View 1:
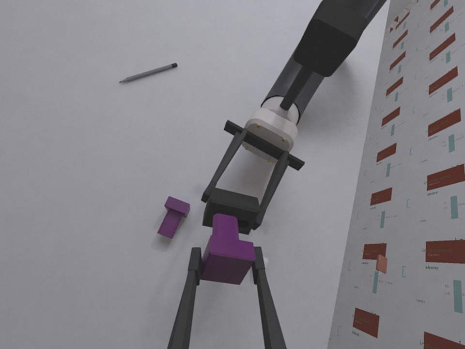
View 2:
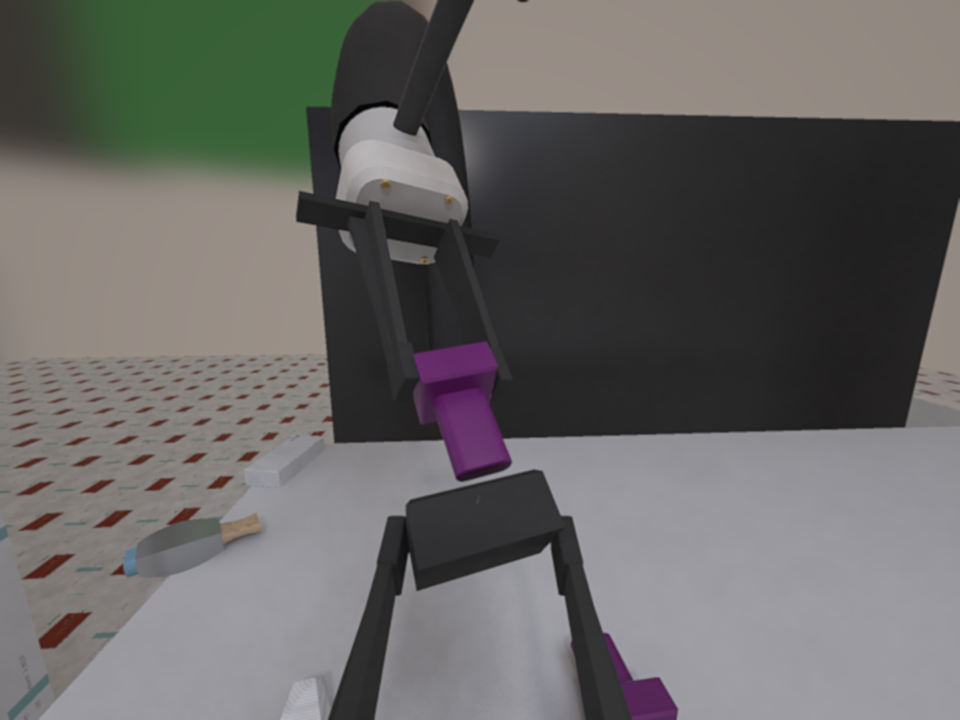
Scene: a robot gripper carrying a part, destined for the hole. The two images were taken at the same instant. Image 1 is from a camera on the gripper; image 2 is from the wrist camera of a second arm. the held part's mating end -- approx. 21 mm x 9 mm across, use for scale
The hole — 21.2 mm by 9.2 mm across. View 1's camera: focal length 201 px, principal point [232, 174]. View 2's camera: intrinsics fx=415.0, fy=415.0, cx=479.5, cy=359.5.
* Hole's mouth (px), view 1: [237, 223]
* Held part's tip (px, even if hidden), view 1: [225, 218]
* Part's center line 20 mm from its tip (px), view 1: [225, 237]
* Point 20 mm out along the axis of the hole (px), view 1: [238, 241]
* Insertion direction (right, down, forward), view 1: [-0.03, -0.49, 0.87]
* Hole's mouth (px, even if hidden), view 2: [448, 507]
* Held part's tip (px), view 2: [484, 471]
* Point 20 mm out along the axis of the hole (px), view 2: [435, 455]
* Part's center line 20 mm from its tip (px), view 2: [467, 423]
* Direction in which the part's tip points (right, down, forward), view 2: [0.32, 0.74, -0.59]
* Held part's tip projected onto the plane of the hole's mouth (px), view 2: [490, 488]
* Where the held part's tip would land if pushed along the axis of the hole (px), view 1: [225, 213]
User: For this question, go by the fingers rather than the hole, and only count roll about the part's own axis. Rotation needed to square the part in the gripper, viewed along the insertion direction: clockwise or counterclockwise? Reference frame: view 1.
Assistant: Counterclockwise
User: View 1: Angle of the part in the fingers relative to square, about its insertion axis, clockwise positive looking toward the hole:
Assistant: +17°
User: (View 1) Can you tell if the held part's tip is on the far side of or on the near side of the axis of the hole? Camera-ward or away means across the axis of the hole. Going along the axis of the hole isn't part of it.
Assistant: Near side
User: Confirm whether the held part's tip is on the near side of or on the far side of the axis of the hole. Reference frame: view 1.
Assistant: Near side
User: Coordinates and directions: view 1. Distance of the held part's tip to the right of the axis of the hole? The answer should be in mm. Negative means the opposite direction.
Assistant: -10.3
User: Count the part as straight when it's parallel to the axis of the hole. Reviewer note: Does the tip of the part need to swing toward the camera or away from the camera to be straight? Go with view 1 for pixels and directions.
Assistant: The tip needs to swing 3° away from the camera.
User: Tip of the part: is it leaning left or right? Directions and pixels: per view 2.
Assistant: Right.
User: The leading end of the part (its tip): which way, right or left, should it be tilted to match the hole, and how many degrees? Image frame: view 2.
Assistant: Left, 2°
